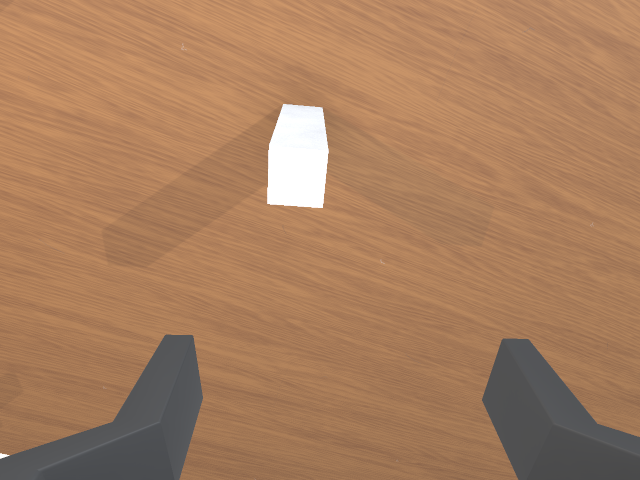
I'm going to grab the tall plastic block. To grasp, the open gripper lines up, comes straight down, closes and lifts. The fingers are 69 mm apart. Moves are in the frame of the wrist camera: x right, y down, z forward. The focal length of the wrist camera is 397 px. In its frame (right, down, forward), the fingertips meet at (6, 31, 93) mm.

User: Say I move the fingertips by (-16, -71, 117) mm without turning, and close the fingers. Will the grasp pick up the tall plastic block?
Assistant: Yes.

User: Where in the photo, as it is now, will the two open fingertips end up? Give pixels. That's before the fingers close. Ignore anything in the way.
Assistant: (235, 161) and (365, 165)

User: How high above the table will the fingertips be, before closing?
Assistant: 90 mm

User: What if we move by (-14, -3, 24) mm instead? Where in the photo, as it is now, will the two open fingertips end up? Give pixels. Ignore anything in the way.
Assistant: (176, 330) and (410, 333)

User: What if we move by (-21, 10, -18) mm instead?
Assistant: (54, 452) and (422, 453)

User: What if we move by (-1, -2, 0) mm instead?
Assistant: (194, 359) and (487, 362)

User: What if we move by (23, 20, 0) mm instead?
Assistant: (298, 457) and (588, 457)

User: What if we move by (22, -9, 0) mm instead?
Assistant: (292, 331) and (582, 334)

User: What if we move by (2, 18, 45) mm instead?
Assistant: (245, 378) and (442, 380)

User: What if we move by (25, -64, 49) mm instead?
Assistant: (310, 144) and (501, 149)

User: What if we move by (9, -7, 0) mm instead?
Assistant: (236, 337) and (527, 340)
